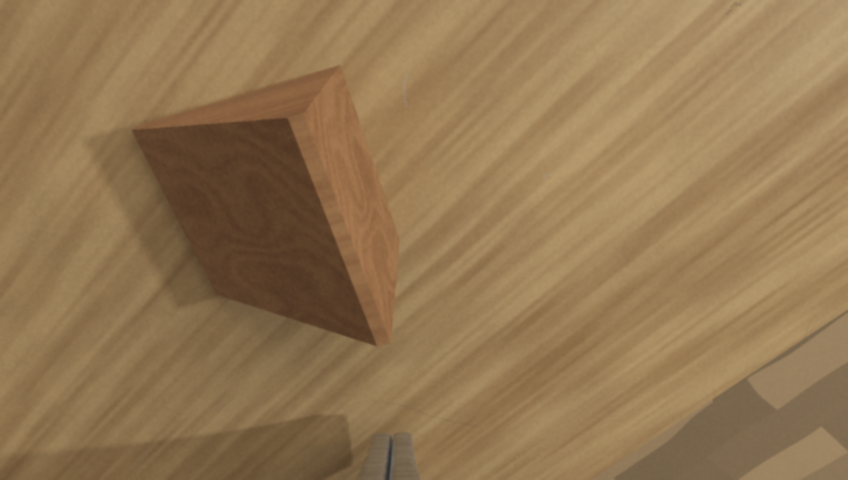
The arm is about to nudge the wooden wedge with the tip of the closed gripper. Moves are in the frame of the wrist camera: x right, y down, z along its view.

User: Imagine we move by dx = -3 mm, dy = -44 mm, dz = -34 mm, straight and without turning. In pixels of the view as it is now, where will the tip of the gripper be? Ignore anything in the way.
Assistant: (366, 252)

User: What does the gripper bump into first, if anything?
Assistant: The wooden wedge

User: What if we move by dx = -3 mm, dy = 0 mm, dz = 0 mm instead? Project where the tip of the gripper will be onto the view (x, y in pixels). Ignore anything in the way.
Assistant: (381, 458)
